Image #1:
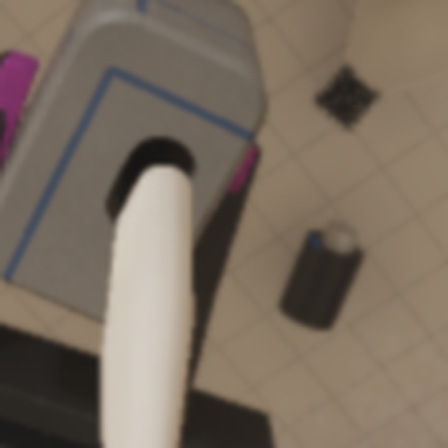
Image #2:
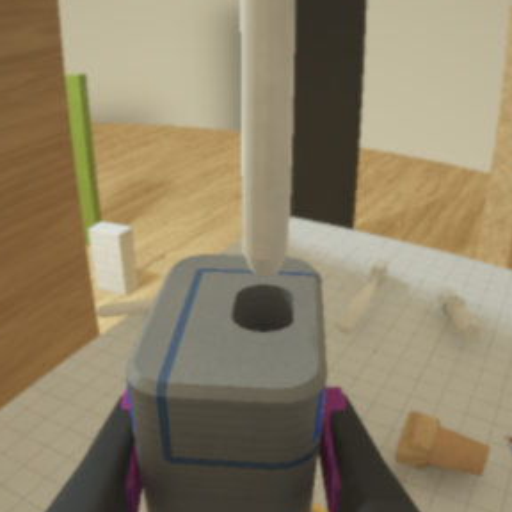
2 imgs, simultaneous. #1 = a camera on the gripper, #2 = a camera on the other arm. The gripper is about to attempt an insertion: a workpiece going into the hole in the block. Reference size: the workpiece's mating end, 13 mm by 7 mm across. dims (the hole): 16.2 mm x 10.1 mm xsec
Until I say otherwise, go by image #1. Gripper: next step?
It's lined up and straight, so guide it straight in.
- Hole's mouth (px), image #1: (150,187)
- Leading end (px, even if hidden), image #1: (154,198)
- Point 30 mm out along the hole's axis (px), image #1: (146,277)
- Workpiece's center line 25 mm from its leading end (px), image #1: (150,276)
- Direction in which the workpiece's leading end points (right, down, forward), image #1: [-0.01, -0.59, 0.81]
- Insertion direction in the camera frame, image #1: [-0.01, -0.59, 0.81]
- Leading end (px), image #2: (265,265)
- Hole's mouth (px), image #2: (264,306)
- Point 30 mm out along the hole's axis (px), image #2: (267,125)
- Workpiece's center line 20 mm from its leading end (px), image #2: (267,144)
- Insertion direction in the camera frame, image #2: [0.00, 0.78, 0.62]
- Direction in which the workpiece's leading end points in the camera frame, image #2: [0.01, 0.78, 0.62]
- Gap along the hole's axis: 6.9 mm
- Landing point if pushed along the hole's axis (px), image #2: (265,303)
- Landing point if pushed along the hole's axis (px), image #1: (155,180)
